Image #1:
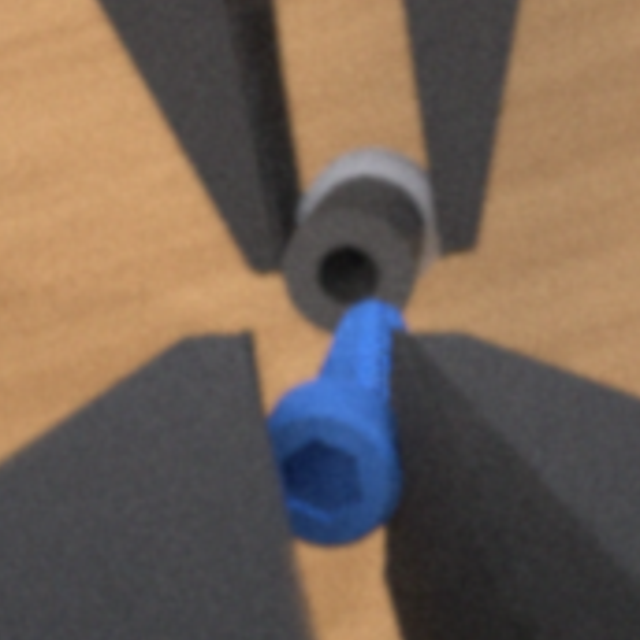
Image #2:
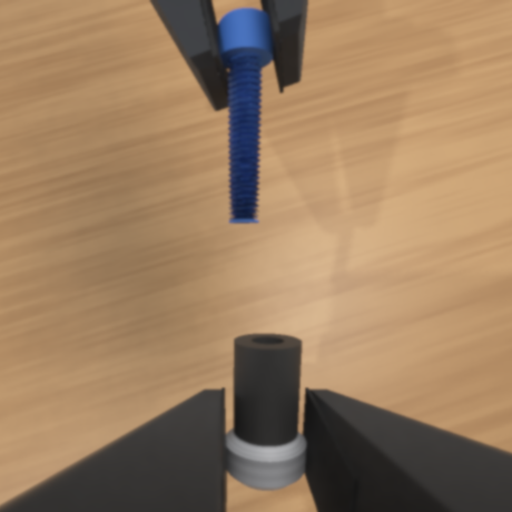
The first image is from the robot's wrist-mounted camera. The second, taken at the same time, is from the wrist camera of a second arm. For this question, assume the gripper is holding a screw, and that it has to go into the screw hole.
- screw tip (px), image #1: (374,334)
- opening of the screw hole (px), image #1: (347,275)
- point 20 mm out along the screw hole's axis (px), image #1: (314,349)
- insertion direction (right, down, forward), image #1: [0.23, -0.17, 0.96]
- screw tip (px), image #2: (243,223)
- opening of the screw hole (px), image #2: (267,340)
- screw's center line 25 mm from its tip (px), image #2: (245,37)
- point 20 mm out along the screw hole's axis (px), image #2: (270,216)
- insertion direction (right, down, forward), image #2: [0.00, 0.98, 0.22]
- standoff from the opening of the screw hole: 1.9 cm
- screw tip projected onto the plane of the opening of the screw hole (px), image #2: (242,341)
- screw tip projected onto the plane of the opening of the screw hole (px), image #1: (397,265)
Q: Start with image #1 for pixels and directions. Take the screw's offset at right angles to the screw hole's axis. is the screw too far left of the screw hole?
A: no
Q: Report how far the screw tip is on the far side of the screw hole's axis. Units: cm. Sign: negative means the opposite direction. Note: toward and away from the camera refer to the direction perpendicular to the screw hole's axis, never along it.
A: -0.2
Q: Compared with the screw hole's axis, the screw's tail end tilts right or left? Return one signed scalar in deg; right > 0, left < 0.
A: -1
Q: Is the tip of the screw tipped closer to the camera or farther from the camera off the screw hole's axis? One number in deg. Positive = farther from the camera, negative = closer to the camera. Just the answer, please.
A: 2
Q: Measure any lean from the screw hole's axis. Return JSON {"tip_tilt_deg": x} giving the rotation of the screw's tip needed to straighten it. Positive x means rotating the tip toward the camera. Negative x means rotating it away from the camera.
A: {"tip_tilt_deg": 2}
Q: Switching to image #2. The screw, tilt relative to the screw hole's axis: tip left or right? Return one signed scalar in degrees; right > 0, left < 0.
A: 0
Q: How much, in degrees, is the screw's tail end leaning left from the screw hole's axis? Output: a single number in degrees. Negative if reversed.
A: 0
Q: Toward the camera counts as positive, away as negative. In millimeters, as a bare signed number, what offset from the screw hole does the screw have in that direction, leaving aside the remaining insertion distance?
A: 1
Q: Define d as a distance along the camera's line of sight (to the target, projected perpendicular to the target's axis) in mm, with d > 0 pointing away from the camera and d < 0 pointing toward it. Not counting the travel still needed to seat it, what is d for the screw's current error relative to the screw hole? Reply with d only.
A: -1
